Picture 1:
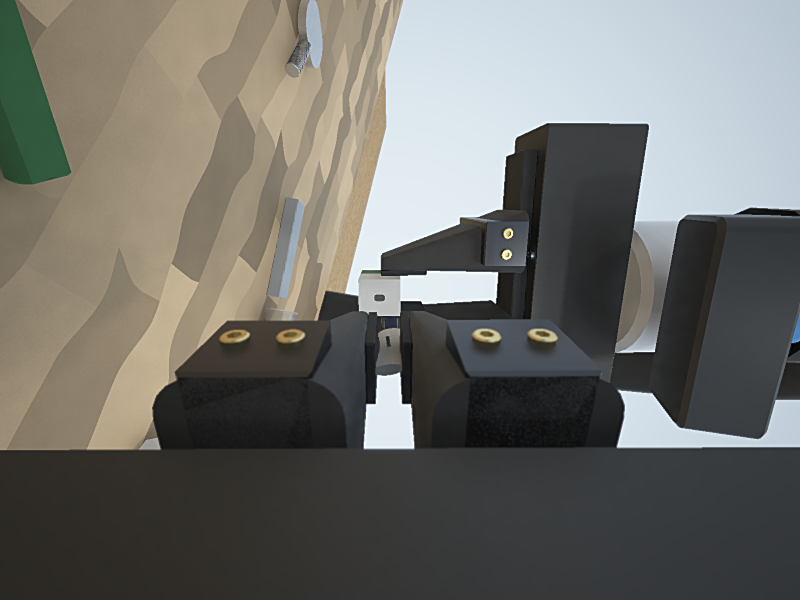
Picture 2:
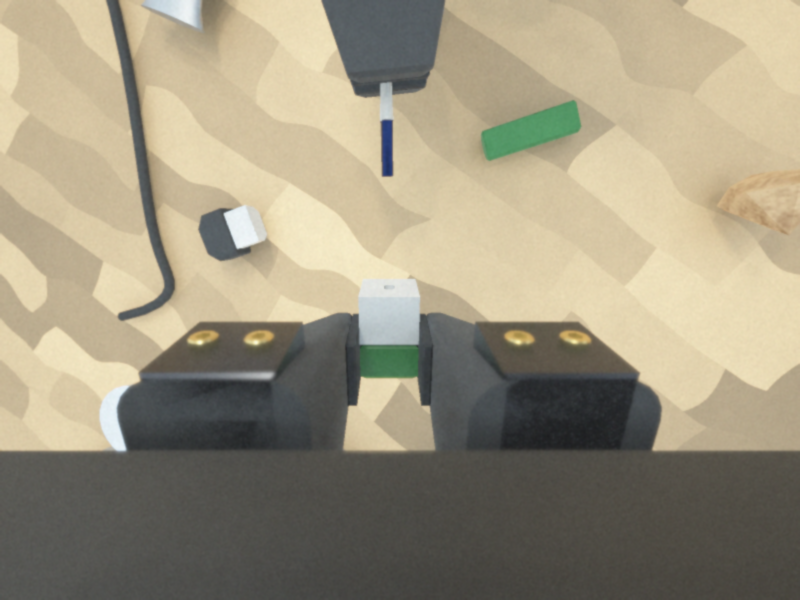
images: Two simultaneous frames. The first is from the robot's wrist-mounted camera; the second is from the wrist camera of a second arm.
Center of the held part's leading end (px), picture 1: (391, 320)
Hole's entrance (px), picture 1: (379, 297)
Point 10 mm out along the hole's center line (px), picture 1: (379, 304)
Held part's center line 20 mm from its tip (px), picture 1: (390, 342)
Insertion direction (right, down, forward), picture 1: [0.00, -0.24, 0.97]
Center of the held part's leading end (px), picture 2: (387, 176)
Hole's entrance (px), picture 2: (389, 287)
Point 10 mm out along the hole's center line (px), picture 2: (389, 251)
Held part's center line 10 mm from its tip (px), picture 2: (386, 131)
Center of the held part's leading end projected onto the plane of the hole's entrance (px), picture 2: (387, 292)
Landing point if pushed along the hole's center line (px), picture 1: (390, 298)

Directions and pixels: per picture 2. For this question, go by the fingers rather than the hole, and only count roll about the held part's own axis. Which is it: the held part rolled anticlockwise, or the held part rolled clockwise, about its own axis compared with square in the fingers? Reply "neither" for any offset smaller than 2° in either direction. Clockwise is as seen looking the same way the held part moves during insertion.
Anticlockwise

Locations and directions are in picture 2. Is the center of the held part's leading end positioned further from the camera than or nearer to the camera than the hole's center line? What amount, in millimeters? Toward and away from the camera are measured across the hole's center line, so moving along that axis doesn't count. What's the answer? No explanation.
4.6 mm nearer

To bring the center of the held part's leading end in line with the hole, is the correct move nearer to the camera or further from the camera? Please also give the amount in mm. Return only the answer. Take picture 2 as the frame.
4.6 mm further

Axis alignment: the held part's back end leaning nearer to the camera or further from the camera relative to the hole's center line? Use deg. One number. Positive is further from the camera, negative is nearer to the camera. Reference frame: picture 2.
2

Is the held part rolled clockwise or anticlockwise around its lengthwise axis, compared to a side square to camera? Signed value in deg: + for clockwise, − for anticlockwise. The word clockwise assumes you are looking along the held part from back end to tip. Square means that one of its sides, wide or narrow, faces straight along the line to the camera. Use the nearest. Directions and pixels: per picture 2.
-8

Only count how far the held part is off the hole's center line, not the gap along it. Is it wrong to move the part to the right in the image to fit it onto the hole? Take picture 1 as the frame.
Yes

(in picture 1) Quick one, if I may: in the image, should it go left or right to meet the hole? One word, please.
left
